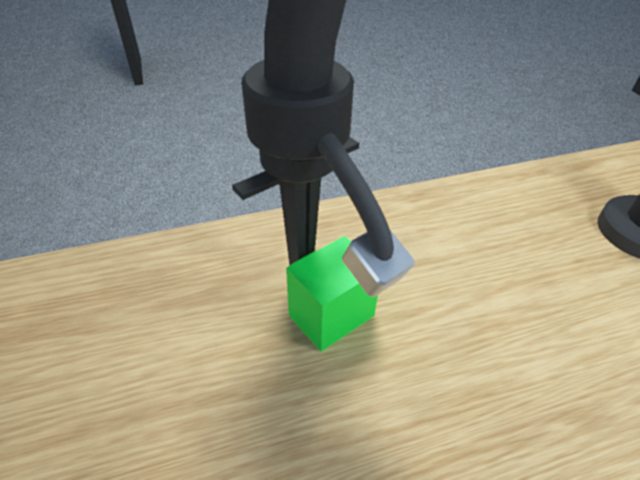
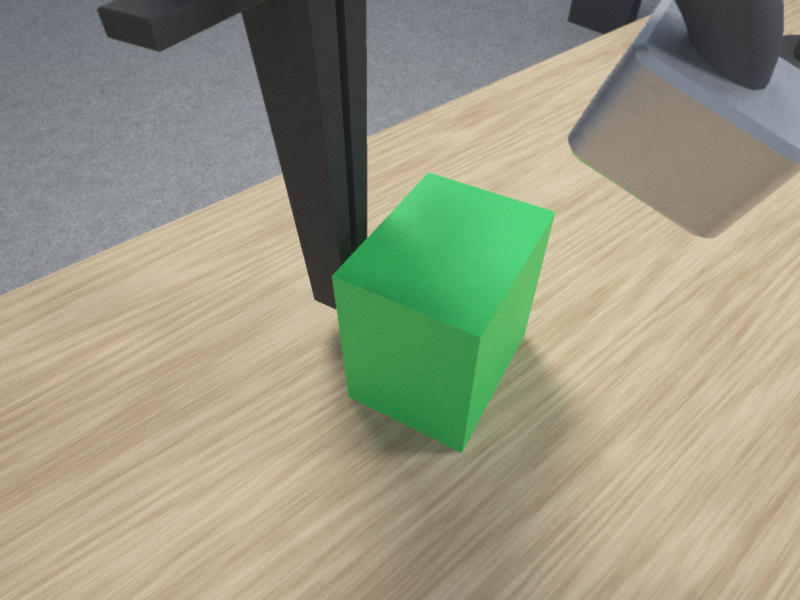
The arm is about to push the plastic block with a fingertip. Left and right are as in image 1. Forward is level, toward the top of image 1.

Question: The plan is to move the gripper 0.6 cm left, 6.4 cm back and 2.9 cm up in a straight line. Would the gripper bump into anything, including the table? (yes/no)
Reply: yes
